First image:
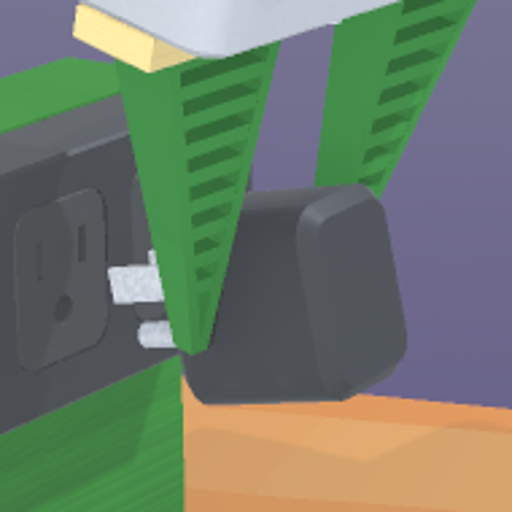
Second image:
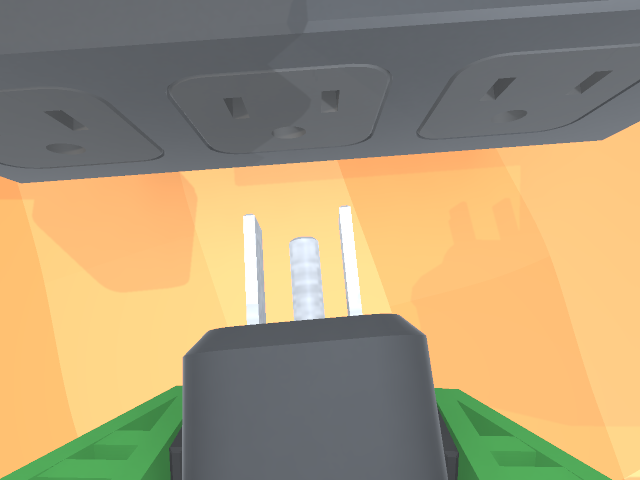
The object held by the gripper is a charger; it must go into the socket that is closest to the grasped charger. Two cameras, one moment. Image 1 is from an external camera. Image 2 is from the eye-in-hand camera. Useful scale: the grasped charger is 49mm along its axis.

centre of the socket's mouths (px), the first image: (62, 279)
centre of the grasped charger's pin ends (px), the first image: (137, 303)
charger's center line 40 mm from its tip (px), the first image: (321, 293)
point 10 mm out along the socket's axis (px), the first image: (107, 287)
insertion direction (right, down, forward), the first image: [-0.85, -0.20, 0.49]
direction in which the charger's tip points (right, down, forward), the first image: [-0.83, -0.02, 0.55]
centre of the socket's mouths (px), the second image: (286, 119)
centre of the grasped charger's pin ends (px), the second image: (300, 228)
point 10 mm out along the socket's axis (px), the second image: (291, 185)
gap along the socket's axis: 16.1 mm
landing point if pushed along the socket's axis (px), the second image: (293, 124)
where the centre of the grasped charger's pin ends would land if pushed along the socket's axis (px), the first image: (65, 290)
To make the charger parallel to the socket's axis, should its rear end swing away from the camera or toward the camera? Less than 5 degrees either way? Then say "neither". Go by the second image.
away
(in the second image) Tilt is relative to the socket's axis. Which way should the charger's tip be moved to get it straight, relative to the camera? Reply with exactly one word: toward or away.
toward
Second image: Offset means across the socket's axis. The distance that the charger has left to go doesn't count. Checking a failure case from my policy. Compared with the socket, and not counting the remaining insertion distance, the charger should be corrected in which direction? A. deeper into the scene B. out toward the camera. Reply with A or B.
B
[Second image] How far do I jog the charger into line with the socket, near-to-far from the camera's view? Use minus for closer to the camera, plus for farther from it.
-2.3 mm
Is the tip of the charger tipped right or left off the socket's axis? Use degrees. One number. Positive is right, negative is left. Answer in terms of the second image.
0
